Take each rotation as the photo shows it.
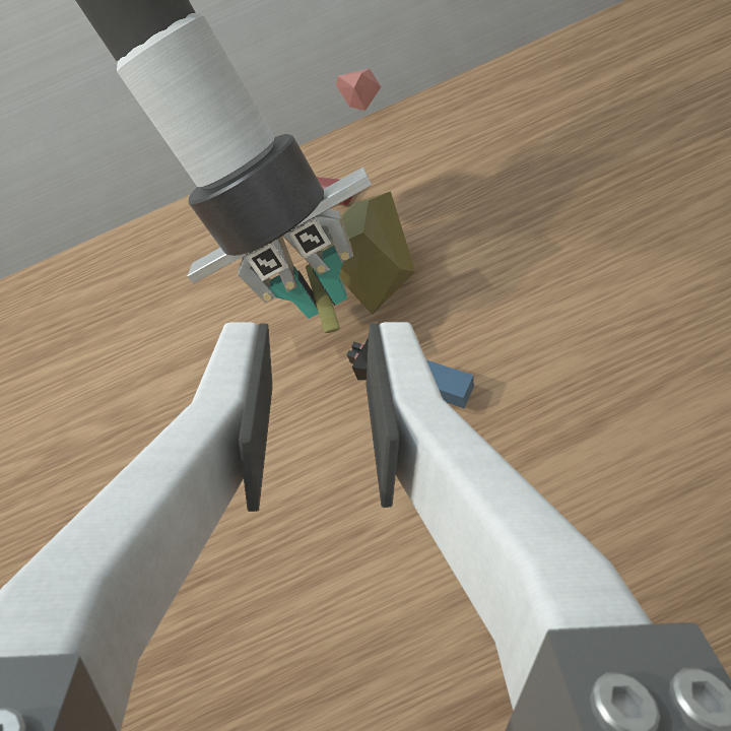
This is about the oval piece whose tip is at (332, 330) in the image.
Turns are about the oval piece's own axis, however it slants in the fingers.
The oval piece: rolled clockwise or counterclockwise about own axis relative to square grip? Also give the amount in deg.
Clockwise, 17°
